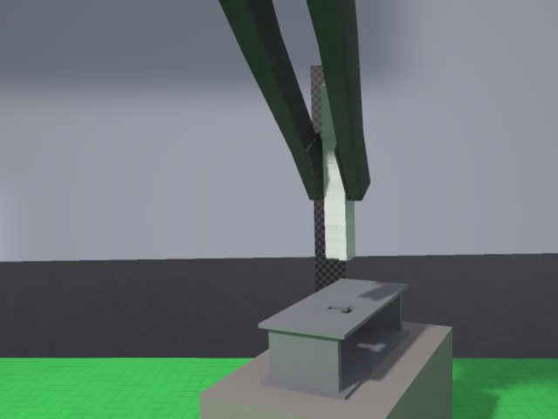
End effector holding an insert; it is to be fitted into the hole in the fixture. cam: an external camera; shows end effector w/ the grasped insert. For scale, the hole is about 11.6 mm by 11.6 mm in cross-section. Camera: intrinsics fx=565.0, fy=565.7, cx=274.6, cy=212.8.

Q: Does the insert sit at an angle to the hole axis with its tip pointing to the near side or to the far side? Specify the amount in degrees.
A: 0°
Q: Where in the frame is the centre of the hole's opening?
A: [341, 308]
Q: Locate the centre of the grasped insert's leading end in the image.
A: [339, 259]
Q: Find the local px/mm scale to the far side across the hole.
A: 0.6
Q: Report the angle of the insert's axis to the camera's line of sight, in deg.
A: 80°
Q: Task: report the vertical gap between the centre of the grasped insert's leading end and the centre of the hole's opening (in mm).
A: 22.2 mm
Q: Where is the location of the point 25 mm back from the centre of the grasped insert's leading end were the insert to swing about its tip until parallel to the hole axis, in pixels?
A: [338, 201]
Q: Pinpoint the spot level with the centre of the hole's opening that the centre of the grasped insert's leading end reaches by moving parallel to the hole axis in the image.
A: [340, 308]
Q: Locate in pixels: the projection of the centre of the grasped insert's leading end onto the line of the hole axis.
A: [340, 258]
